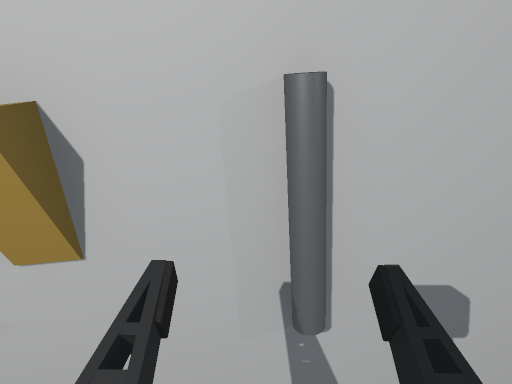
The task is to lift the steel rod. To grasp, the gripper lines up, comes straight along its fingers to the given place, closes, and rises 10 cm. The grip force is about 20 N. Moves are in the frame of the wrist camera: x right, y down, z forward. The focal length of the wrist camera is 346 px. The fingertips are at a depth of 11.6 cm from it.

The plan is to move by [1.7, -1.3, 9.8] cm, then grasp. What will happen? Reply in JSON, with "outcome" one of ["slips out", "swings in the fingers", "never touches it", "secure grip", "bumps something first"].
{"outcome": "secure grip"}

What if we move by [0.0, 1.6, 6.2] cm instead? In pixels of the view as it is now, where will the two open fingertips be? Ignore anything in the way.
[204, 273] and [332, 275]

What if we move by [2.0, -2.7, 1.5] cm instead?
[238, 189] and [411, 193]

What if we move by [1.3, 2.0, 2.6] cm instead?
[223, 304] and [383, 306]

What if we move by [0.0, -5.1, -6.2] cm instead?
[82, 30] and [505, 46]

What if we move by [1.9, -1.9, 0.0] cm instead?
[233, 214] and [428, 218]

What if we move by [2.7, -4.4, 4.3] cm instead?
[257, 153] and [399, 157]

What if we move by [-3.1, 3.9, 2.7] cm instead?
[117, 349] and [277, 352]

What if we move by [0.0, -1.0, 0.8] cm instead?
[181, 237] and [365, 241]
